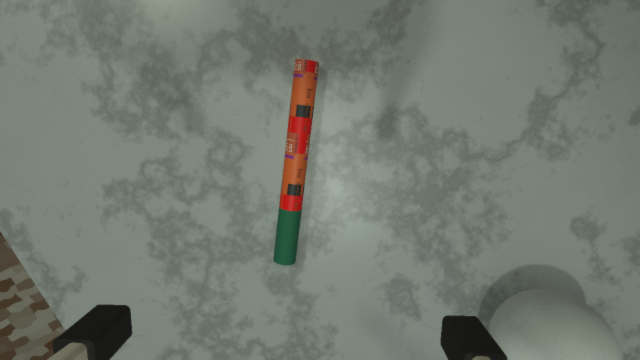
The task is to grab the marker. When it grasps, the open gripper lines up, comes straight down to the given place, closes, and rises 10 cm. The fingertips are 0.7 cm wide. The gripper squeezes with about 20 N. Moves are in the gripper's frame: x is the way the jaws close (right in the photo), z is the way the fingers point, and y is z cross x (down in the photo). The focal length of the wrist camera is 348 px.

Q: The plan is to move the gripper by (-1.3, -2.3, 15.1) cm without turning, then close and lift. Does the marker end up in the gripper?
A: Yes.

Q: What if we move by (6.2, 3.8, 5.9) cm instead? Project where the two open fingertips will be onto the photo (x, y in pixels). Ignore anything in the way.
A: (339, 325) and (527, 331)

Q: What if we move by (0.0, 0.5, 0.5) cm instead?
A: (143, 324) and (433, 333)
